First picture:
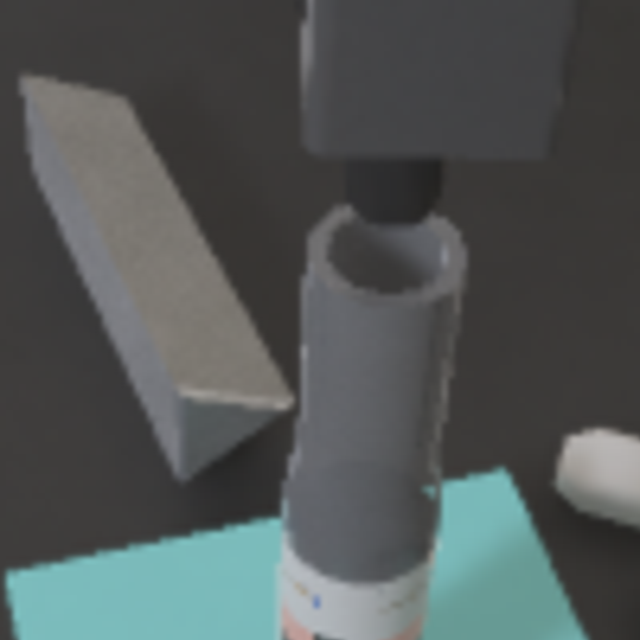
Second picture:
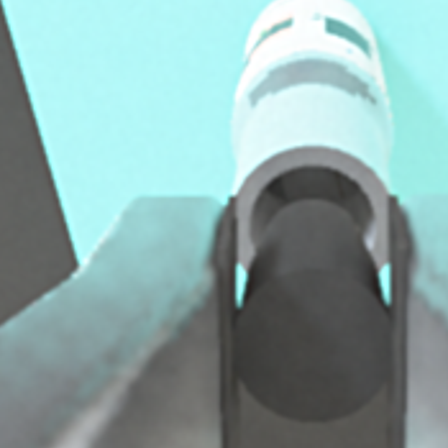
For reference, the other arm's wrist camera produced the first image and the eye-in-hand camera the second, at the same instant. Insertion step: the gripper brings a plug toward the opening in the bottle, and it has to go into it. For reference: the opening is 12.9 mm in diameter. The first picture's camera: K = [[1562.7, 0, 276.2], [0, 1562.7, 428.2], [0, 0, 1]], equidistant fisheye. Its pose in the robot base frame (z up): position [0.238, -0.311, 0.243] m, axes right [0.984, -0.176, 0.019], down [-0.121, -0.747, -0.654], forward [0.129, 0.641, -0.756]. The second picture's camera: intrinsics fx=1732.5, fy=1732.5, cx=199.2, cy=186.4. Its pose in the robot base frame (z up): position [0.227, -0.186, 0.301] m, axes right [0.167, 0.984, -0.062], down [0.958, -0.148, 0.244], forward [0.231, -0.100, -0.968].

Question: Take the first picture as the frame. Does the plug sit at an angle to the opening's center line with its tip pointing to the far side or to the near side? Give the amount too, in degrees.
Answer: 0°
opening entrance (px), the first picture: [386, 251]
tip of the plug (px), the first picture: [392, 196]
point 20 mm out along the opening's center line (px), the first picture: [400, 102]
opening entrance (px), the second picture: [312, 226]
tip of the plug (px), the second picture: [312, 247]
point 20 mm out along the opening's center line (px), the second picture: [312, 285]
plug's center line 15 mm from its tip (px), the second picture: [312, 294]
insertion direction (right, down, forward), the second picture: [0.06, -0.24, 0.97]
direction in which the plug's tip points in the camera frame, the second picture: [0.06, -0.25, 0.97]
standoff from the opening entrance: 7.8 mm
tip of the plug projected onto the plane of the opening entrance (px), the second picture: [312, 226]
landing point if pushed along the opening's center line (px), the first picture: [386, 251]
